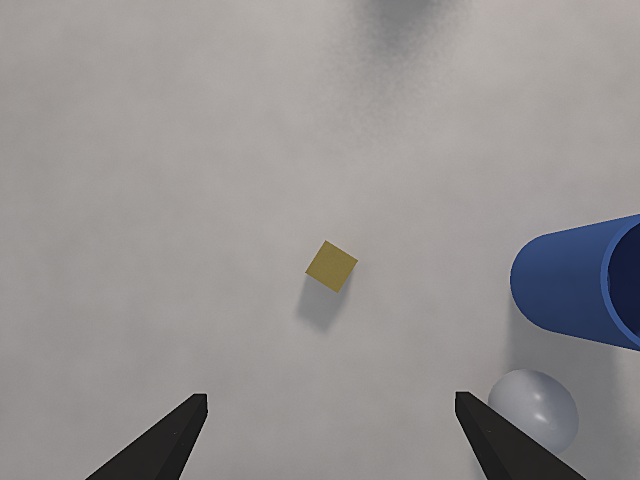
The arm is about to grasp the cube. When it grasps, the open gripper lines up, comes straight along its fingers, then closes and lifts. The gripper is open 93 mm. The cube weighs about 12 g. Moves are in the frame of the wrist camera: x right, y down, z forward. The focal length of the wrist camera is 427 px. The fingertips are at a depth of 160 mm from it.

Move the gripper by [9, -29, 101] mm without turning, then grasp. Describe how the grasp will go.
The fingers miss it, and close on air.

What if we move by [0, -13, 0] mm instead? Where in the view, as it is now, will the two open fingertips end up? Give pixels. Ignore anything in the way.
[207, 369] and [455, 367]

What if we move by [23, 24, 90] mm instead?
[286, 385] and [445, 383]

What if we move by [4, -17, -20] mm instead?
[203, 374] and [487, 371]

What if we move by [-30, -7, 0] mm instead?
[127, 385] and [374, 383]

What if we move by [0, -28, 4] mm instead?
[209, 325] and [452, 323]

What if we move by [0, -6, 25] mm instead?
[222, 368] and [436, 366]

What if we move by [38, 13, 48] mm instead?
[310, 392] and [501, 391]

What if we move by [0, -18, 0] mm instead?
[207, 354] and [455, 352]
